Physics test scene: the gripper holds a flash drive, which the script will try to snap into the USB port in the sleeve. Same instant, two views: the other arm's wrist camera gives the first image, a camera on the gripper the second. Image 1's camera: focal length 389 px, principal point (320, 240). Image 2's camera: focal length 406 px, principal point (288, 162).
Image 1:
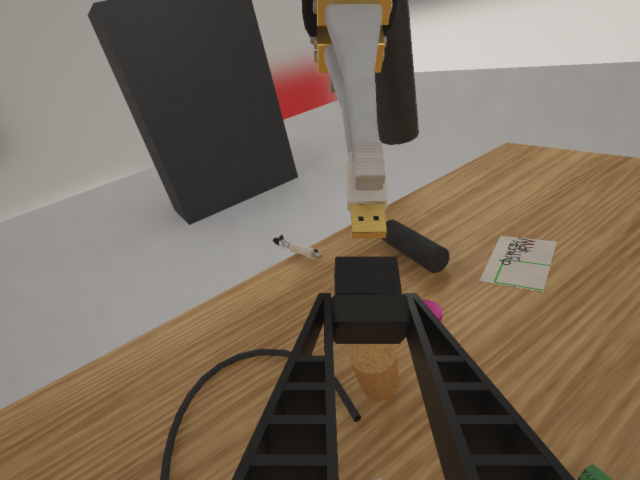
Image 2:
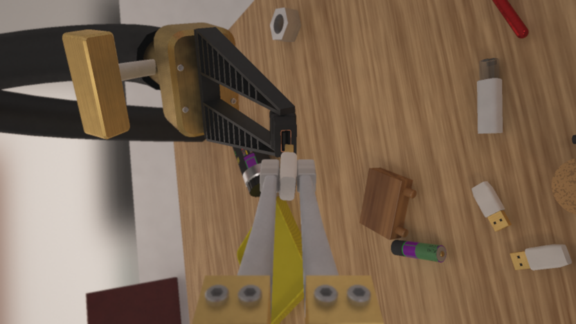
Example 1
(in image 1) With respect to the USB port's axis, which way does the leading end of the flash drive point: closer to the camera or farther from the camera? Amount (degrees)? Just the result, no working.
Farther, 7°

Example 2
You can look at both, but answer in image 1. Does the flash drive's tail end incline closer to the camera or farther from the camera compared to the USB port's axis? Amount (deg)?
Closer, 7°

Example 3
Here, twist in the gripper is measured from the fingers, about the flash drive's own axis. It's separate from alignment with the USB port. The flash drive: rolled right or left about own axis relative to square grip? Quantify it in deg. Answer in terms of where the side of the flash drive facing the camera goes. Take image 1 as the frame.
Left, 4°
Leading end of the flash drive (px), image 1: (369, 235)
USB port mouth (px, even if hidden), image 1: (364, 266)
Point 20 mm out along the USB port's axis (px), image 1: (360, 219)
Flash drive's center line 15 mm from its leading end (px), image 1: (367, 200)
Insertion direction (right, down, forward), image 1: [0.00, 0.81, -0.58]
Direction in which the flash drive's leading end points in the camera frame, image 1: [-0.01, 0.88, -0.48]
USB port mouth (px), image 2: (285, 141)
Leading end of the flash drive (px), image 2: (288, 154)
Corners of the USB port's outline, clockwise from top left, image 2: (281, 130), (290, 130), (290, 151), (281, 151)
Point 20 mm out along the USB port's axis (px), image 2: (289, 156)
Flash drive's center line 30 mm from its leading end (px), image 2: (287, 182)
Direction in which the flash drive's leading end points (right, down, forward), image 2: [0.01, -0.45, 0.89]
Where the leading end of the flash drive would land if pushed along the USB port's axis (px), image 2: (286, 145)
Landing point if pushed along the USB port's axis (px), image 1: (371, 266)
